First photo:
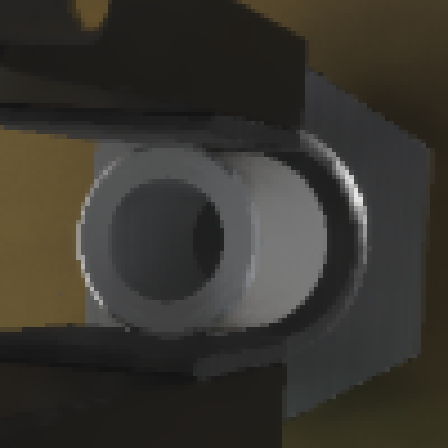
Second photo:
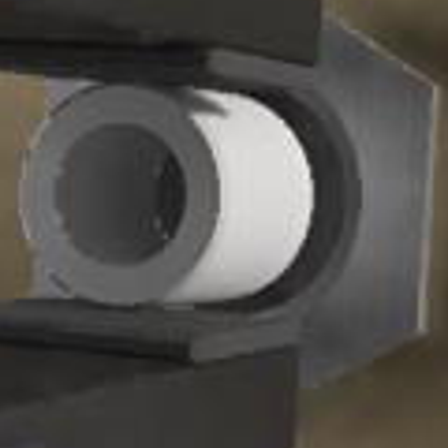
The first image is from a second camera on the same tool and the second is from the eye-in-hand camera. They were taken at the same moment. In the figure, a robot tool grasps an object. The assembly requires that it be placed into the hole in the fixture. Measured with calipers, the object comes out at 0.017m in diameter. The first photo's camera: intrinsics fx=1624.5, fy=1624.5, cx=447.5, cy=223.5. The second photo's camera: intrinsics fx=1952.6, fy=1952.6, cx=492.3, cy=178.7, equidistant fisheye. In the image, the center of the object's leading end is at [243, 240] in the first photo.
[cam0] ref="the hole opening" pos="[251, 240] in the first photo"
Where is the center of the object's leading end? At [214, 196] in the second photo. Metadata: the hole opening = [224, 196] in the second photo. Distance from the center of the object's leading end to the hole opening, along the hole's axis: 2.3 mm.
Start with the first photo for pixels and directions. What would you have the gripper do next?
It's lined up and straight, so push it straight in.
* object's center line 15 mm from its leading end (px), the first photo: [184, 239]
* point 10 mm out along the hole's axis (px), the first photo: [214, 240]
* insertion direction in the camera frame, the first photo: [0.23, 0.01, 0.97]
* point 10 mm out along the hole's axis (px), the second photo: [178, 196]
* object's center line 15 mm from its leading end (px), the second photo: [141, 195]
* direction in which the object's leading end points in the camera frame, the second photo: [0.23, 0.01, 0.97]
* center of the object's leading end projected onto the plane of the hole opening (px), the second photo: [224, 196]
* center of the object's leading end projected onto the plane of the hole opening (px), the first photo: [251, 240]
